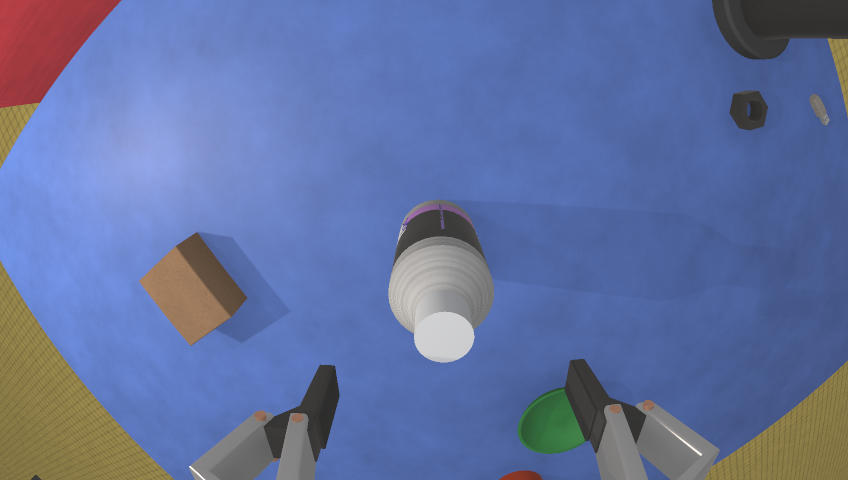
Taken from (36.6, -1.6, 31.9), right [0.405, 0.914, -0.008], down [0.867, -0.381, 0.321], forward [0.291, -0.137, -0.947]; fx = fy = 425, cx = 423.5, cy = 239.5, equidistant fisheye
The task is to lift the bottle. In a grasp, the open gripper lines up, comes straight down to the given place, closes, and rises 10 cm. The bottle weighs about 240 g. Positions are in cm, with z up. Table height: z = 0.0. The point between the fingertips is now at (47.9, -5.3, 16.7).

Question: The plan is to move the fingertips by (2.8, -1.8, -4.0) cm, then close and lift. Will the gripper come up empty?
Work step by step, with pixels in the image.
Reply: Open fingertips: (346, 382) and (529, 379)
Their height above the table: 12.6 cm
Way in: clear.
Between the pads: nothing. They close 2.3 cm to the side of it.
Answer: Yes
